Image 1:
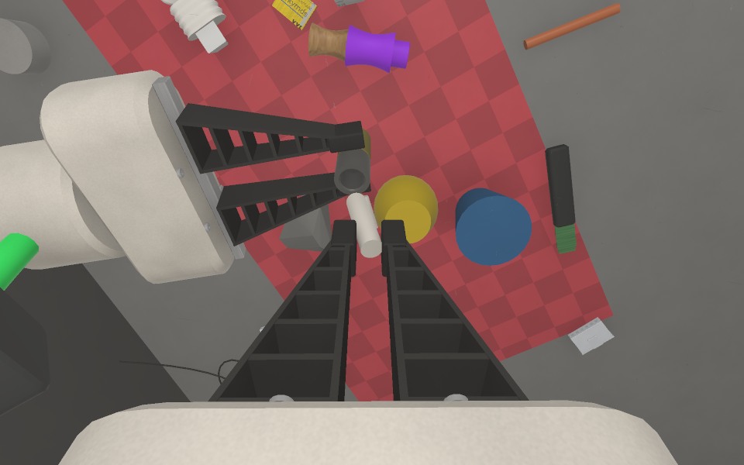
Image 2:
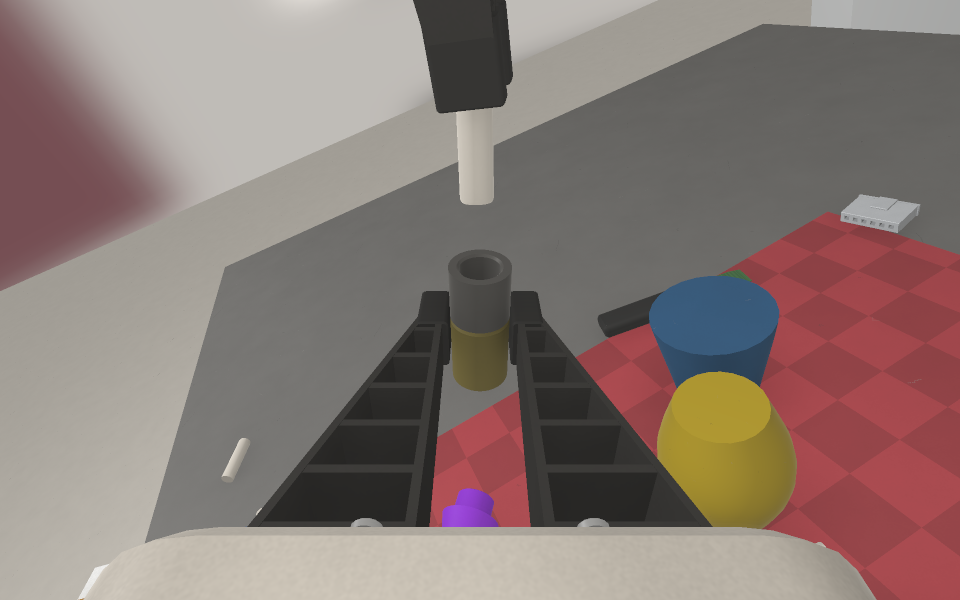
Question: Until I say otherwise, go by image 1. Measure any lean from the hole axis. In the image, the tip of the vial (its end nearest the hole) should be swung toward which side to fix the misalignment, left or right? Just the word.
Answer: right
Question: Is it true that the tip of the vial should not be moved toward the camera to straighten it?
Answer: No
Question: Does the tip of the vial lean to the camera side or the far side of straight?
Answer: It leans to the far side, by 4°.
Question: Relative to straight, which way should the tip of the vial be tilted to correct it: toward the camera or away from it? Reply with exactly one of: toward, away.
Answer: toward
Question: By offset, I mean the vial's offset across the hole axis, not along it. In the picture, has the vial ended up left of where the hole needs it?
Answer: No
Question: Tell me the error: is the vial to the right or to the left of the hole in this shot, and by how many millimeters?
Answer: To the right, 2.4 millimeters
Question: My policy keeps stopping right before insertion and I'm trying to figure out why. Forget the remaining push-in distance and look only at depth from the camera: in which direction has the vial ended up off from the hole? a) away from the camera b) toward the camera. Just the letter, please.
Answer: b
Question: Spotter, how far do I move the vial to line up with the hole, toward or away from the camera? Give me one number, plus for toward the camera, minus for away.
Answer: -1.3 mm
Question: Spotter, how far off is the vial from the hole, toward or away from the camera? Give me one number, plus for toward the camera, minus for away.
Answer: +1.3 mm
